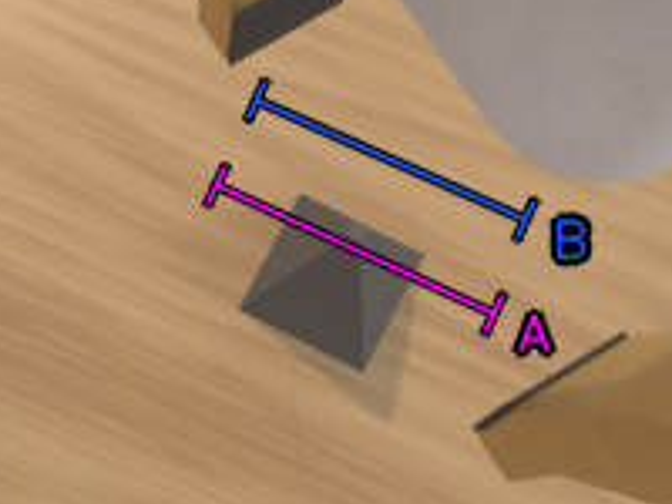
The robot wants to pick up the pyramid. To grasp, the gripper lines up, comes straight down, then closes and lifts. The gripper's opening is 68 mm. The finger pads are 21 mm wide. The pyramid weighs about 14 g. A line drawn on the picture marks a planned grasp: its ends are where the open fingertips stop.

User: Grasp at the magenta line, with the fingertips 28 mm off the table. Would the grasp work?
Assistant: Yes.
